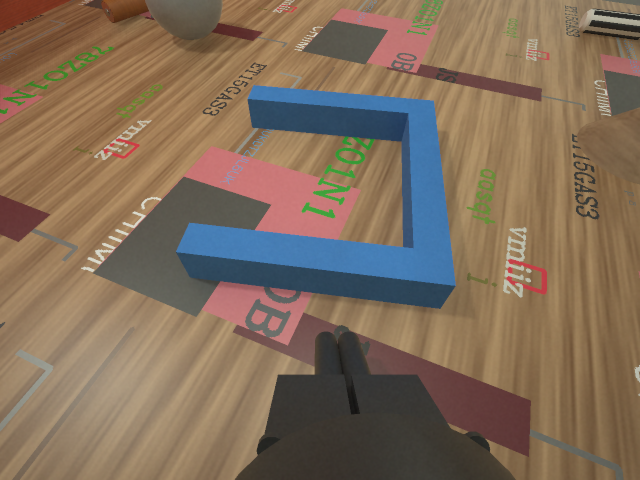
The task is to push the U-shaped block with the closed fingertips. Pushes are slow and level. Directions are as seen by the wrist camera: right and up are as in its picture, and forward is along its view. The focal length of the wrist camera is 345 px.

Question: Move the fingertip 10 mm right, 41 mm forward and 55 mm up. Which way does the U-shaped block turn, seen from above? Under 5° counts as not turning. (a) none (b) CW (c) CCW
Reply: a
